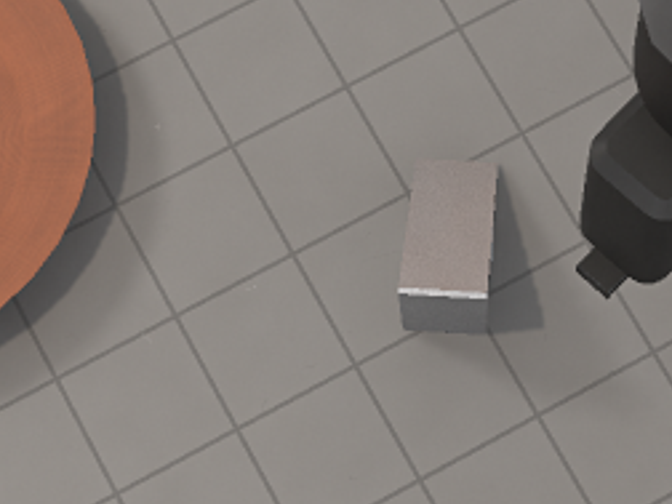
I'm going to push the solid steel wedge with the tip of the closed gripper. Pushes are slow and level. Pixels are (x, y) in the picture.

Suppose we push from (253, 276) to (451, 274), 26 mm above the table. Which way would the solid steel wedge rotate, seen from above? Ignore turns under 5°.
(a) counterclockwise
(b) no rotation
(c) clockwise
a
